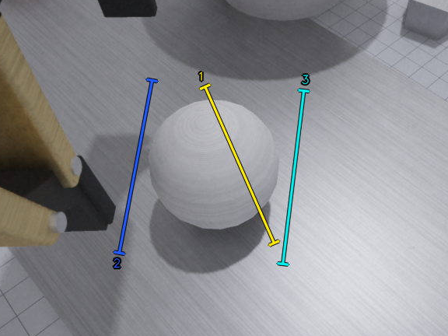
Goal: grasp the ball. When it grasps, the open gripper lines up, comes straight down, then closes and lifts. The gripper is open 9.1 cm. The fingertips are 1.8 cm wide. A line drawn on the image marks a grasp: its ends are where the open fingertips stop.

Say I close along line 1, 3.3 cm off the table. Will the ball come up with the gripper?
Yes.
